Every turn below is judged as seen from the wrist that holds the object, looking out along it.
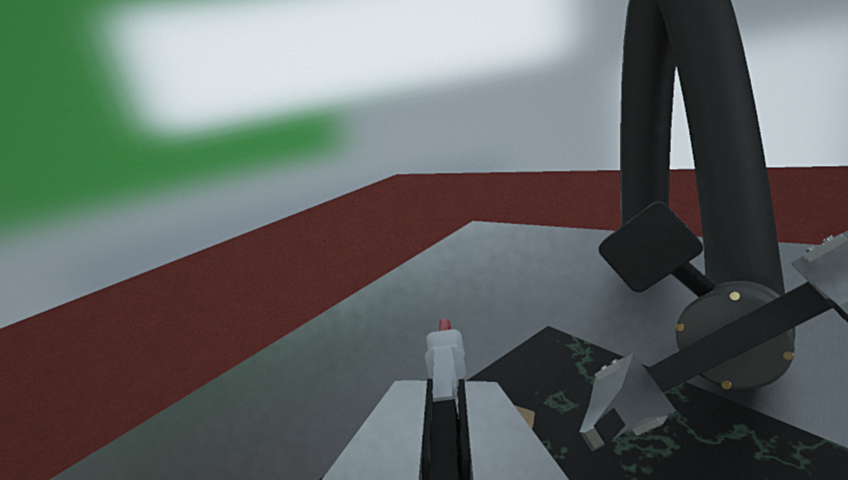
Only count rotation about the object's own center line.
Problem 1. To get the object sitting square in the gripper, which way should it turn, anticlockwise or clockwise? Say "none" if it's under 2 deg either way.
Clockwise

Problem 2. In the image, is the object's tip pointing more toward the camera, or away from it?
Away
